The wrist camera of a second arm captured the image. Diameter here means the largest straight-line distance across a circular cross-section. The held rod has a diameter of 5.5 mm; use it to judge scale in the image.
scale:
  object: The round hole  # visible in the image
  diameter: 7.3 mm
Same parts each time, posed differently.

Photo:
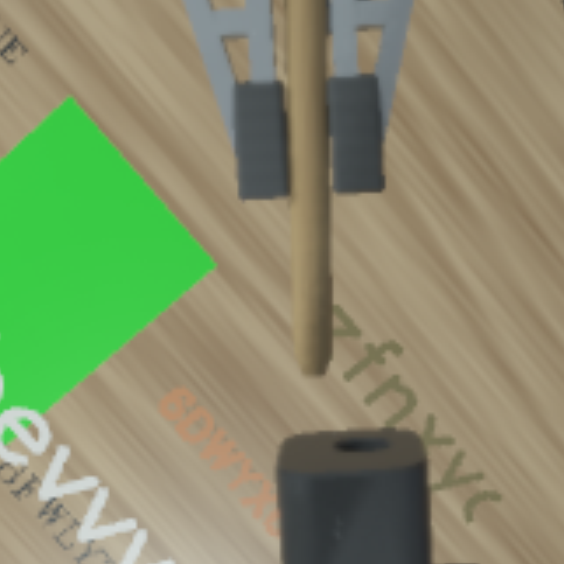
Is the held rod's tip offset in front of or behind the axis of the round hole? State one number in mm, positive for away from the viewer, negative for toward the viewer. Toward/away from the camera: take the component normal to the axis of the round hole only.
7.0

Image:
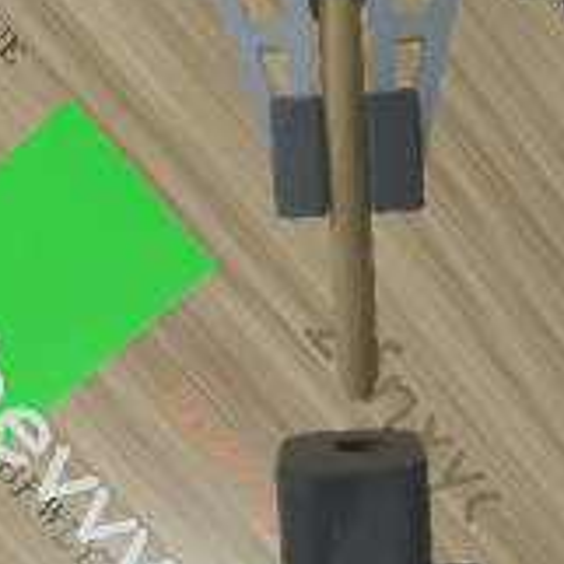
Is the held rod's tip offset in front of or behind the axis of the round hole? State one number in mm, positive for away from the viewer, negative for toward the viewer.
0.7
